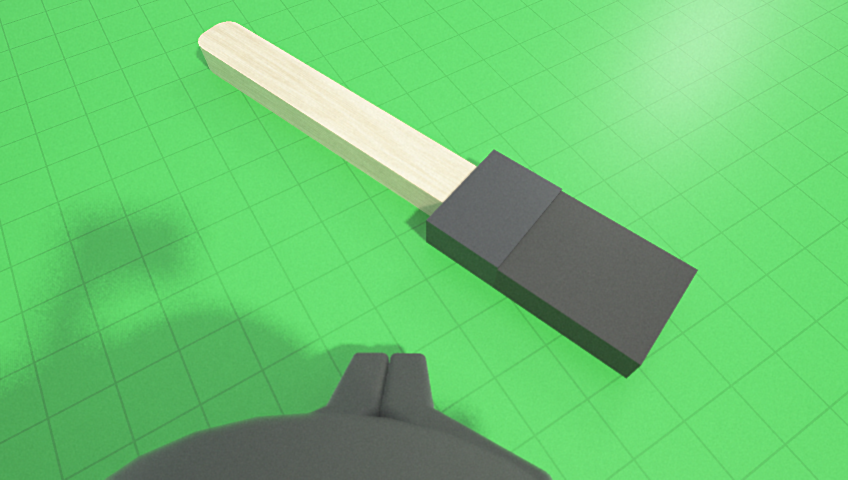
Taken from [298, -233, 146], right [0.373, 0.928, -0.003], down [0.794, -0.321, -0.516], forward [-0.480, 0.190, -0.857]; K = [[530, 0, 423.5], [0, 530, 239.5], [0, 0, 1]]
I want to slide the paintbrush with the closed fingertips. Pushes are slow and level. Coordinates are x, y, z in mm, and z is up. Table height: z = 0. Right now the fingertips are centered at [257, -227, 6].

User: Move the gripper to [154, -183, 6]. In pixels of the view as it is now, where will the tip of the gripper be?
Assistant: [404, 85]

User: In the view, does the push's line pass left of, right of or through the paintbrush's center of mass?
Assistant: Left of it

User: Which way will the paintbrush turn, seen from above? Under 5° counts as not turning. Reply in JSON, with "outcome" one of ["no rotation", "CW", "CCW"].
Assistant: {"outcome": "CW"}

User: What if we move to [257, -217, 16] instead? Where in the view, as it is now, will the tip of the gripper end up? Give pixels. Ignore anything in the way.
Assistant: [422, 355]

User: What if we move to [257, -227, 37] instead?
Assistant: [381, 343]

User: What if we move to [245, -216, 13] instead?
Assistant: [408, 320]

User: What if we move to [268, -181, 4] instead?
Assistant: [561, 359]
